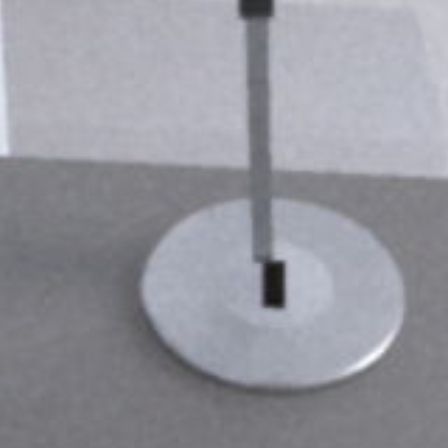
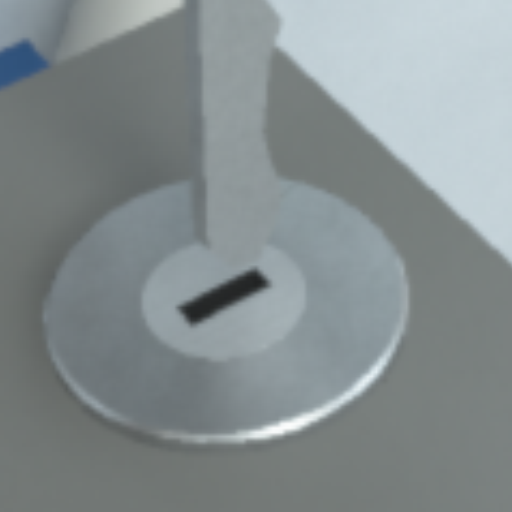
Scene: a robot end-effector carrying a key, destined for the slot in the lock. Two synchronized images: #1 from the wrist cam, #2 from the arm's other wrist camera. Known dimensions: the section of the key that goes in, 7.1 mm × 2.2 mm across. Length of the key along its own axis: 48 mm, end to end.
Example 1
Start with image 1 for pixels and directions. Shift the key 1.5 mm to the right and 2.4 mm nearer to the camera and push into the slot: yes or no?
No. Swing the key's rear end 6 degrees to the right and 7 degrees nearer to the camera, pivoting on its leading end. Then make that move, and push it straight in.
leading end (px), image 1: (262, 256)
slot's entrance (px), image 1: (273, 284)
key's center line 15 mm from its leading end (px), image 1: (259, 139)
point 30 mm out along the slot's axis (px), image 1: (298, 56)
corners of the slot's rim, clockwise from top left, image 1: (262, 259), (285, 260), (285, 309), (262, 308)
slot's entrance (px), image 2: (224, 296)
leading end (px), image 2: (239, 258)
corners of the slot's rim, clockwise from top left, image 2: (175, 307), (255, 267), (272, 285), (192, 326)
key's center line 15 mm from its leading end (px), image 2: (236, 96)
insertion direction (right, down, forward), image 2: [0.11, 0.64, 0.76]
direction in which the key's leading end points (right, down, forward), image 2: [0.04, 0.74, 0.67]
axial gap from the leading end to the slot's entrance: 1.7 mm
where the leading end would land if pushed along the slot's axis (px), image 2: (241, 273)
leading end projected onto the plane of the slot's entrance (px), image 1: (261, 267)
